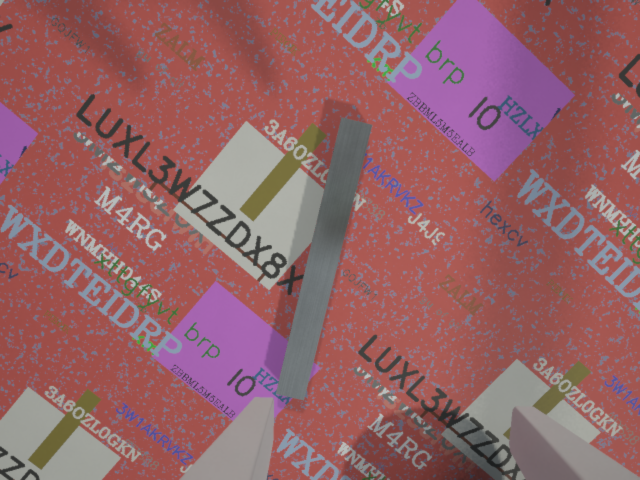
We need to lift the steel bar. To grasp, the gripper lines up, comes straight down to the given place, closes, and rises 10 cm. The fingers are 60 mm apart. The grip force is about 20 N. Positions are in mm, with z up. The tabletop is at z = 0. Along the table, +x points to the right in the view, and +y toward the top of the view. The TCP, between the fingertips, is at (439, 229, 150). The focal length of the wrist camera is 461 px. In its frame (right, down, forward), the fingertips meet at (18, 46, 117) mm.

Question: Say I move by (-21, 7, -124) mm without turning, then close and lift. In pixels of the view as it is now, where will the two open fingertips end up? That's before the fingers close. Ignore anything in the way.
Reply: (260, 275) and (375, 278)

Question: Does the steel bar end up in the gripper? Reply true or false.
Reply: false
